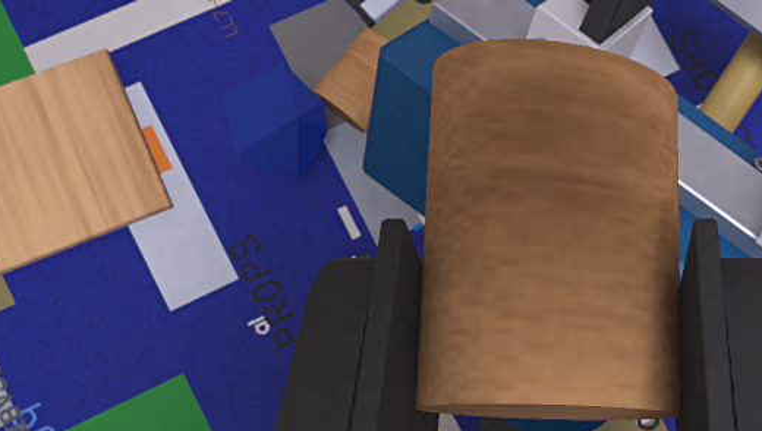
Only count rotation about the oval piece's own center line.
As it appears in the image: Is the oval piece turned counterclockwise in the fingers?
No
